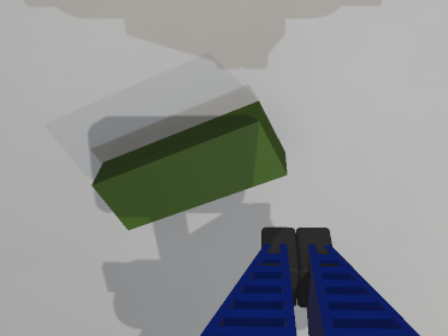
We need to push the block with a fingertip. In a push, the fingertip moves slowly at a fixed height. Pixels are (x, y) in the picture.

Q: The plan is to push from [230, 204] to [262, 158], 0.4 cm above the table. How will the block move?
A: It slides, and turns counterclockwise by about 20° (seen from above).
